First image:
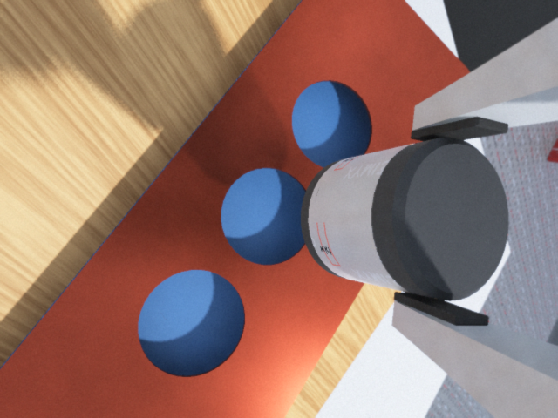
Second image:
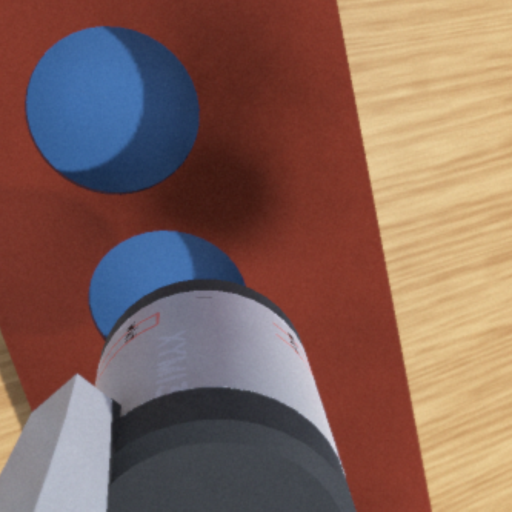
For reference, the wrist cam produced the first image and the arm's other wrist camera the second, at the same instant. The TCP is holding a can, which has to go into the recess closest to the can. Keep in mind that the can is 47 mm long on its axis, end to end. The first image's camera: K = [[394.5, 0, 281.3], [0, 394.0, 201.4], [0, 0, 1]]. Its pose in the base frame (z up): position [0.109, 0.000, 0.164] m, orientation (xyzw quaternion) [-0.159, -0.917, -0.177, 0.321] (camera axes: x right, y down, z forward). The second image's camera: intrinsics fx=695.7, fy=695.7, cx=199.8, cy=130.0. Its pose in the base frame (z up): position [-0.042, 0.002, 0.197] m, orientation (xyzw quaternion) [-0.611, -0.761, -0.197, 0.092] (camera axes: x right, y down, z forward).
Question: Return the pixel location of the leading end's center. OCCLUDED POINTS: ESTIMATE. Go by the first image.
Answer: [348, 218]

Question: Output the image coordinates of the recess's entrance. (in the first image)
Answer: [269, 216]

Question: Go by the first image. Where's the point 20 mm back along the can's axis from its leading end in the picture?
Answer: [387, 218]

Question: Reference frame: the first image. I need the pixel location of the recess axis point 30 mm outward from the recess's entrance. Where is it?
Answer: [295, 215]

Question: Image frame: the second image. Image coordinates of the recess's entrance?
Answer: [168, 303]

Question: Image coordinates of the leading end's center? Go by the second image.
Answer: [202, 368]

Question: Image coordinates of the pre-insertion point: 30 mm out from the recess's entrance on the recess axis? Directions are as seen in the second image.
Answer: [156, 376]

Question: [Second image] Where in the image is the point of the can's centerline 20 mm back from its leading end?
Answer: [206, 433]

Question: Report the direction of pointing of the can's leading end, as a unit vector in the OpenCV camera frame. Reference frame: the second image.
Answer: [-0.03, -0.24, 0.97]

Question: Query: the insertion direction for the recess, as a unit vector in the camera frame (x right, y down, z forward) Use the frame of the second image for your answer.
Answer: [0.05, -0.31, 0.95]

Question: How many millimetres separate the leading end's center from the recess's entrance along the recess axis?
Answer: 41.5 mm

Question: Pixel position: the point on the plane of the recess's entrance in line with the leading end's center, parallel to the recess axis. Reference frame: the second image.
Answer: [209, 266]

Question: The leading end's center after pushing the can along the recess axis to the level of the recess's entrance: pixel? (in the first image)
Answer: [301, 219]

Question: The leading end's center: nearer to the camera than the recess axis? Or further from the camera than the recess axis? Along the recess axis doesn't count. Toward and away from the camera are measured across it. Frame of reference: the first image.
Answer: further

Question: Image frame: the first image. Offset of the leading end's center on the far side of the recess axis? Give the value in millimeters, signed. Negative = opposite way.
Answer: 15.6

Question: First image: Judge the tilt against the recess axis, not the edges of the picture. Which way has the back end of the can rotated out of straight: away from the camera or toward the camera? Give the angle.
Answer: Away from the camera, 6°

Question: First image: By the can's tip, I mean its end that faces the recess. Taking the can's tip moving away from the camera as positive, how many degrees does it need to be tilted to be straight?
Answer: 6°

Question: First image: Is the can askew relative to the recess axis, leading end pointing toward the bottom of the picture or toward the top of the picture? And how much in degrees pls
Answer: 1° up

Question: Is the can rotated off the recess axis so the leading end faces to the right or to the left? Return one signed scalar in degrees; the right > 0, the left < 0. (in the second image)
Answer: -4

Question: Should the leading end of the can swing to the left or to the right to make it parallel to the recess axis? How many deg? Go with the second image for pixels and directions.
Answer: 4° right
